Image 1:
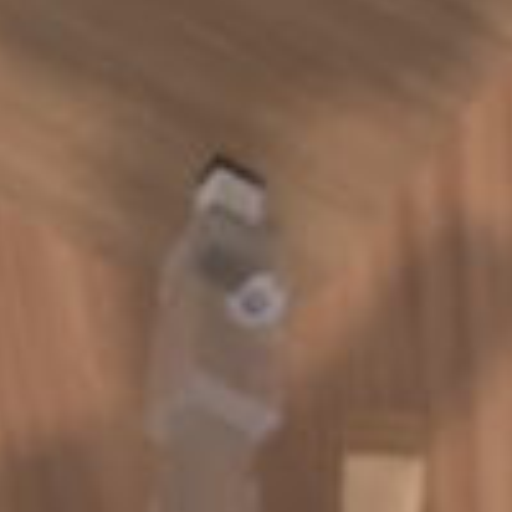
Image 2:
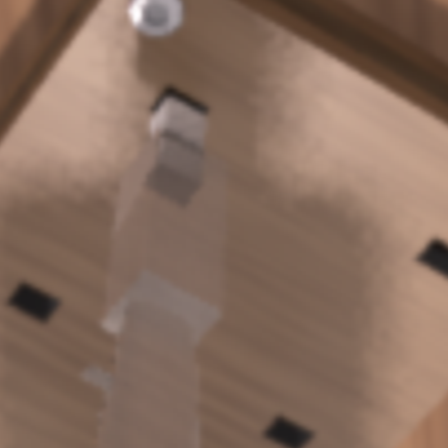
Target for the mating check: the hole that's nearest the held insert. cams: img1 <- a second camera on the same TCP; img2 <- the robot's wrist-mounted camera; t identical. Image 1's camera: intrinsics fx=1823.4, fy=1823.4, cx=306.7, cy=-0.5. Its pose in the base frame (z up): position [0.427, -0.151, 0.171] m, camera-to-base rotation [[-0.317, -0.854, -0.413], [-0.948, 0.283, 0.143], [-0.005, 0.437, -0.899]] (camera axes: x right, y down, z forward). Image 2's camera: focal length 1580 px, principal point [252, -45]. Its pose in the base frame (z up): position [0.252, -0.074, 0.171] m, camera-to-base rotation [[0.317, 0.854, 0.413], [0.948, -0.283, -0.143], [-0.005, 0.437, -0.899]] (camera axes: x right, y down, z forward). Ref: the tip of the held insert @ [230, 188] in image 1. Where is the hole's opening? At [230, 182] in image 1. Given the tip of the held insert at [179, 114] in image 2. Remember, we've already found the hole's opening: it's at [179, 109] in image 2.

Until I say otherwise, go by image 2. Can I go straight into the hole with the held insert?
Yes. It's lined up and straight, so slide it straight in.
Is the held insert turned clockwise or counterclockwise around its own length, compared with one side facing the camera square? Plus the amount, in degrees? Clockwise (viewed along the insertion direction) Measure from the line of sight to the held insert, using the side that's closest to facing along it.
Unclear from this view: somewhere between 51 deg clockwise and 23 deg clockwise. I'd look again from closer, or from another side.
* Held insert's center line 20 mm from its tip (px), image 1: [220, 307]
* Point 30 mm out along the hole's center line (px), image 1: [215, 369]
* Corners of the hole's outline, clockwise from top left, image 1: [217, 153], [266, 180], [243, 210], [195, 183]
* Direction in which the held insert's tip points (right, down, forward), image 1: [0.00, -0.44, 0.90]
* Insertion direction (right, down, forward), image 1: [0.00, -0.44, 0.90]
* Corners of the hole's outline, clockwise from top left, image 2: [168, 84], [210, 108], [190, 134], [148, 110]
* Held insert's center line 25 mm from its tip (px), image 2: [167, 247]
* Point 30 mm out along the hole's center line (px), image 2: [165, 271]
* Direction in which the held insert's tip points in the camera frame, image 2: [0.00, -0.44, 0.90]
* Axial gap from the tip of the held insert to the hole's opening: 1.2 mm
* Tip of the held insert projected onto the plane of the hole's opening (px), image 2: [179, 109]
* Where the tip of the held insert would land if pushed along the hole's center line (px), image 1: [230, 182]
